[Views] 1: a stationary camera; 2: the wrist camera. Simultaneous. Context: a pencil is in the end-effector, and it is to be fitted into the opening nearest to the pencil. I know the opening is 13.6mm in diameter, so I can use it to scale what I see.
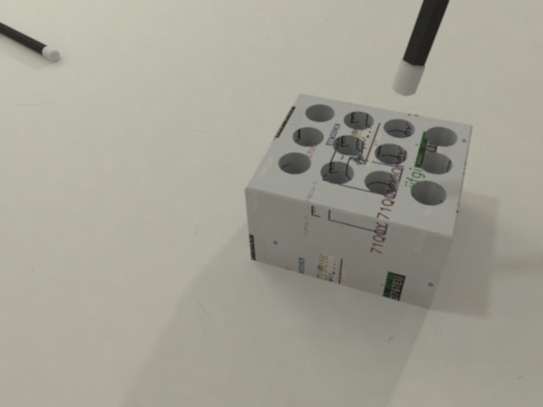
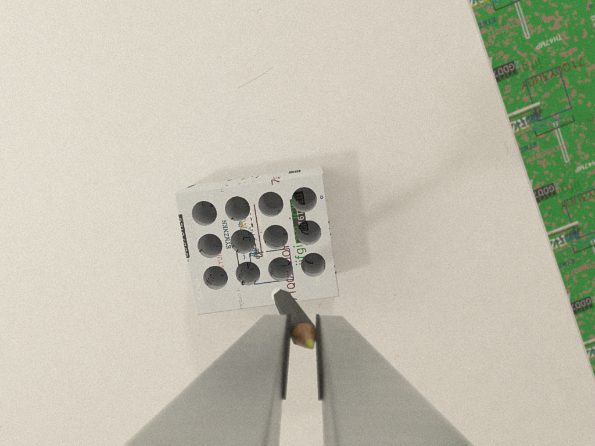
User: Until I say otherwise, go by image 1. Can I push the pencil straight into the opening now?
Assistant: Not yet. Tilt the pencil's rear end 9 degrees left and 9 degrees towards the camera, pivoting on its leading end. Then guide it straight in.
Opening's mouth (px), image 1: (381, 182)
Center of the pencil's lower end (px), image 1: (402, 91)
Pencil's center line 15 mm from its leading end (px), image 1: (418, 48)
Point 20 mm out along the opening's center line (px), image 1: (388, 143)
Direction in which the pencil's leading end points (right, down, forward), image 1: [-0.17, 0.75, 0.64]
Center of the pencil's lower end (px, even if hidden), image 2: (280, 294)
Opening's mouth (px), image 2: (280, 269)
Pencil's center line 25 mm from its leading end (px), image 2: (284, 302)
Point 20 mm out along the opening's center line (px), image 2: (278, 279)
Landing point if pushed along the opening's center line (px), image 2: (284, 270)
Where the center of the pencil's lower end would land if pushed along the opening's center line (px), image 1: (385, 185)
